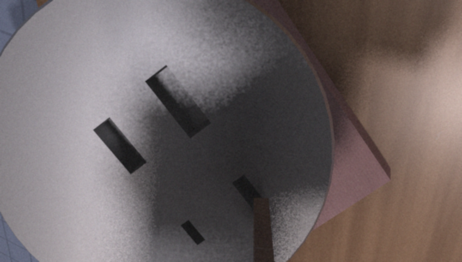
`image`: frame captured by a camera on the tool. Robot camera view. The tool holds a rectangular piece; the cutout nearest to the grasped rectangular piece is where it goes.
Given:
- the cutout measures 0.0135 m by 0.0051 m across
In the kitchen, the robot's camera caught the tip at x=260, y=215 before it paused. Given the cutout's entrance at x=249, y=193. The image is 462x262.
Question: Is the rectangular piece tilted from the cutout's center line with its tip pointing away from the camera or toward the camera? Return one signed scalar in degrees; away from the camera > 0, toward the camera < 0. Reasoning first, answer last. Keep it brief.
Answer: If it were straight, the rectangular piece would be seen about 27° from end-on
It's seen about 31° from end-on
Its tail end leans 31 - 27 = 4° away from the camera, so its tip points toward the camera
=> -4

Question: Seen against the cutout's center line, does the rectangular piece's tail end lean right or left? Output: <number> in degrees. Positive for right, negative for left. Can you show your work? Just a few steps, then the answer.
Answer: Tip at x=260, y=215
20 mm back along its center line: x=262, y=253
If it were straight, that would be at x=265, y=248
The difference has a component of 4.0 px left
At about 3.61 px/mm, that's 4.0 / 3.61 = 1.1 mm
Its tail end leans asin(1.1 / 20) = 3° that way, so its tip points right
=> -3

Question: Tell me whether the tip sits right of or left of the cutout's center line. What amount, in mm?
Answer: 2.6 mm right

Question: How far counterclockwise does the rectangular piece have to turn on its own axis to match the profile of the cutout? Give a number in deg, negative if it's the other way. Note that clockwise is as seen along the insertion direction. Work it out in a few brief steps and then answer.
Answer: Across its tip, its midline runs from x=253, y=215 to x=267, y=215
Matched to the cutout, that would run from x=254, y=219 to x=266, y=211
So it's rolled about 36° clockwise
=> 36

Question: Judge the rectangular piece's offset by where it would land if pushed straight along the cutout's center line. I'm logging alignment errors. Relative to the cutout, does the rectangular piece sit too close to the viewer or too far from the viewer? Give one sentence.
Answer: It sits too far from the viewer.

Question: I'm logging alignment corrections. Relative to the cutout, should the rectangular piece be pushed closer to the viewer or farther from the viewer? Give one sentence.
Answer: It should be pushed closer to the viewer.
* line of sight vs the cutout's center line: 24°
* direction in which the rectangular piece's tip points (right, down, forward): [0.05, -0.31, 0.95]
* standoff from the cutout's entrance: 4.3 mm
